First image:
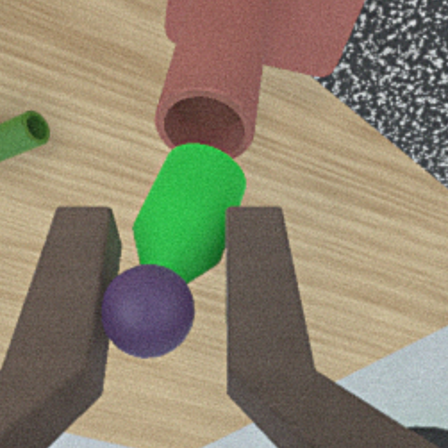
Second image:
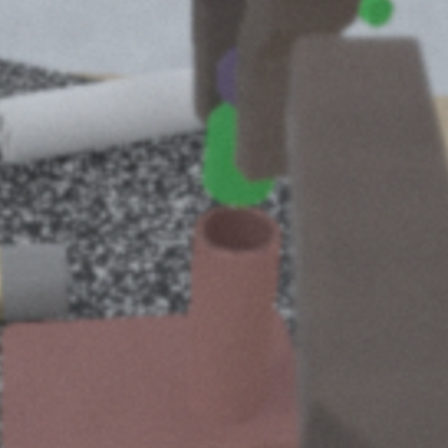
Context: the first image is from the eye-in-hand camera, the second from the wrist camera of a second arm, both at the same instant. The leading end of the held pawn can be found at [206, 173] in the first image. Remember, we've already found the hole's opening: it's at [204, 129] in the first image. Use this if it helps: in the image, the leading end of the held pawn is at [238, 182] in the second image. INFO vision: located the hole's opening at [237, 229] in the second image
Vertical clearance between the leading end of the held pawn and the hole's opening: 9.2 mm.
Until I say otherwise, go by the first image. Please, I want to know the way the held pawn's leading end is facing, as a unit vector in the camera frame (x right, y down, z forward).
[0.28, -0.78, 0.56]
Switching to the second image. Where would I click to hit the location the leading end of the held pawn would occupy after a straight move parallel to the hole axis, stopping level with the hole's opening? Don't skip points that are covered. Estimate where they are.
[235, 224]
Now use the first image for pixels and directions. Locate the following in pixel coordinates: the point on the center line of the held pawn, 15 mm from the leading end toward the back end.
[172, 254]
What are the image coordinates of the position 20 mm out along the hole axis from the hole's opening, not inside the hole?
[182, 230]
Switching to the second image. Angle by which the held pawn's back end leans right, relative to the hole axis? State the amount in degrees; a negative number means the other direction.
+3
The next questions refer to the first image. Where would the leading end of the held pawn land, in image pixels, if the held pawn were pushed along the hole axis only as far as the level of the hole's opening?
[214, 131]
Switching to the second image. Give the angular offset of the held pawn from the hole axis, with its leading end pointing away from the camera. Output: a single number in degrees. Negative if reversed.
+9
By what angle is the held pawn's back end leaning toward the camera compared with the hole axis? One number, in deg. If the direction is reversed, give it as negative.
+9
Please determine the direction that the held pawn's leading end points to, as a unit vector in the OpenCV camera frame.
[-0.08, 0.77, 0.64]
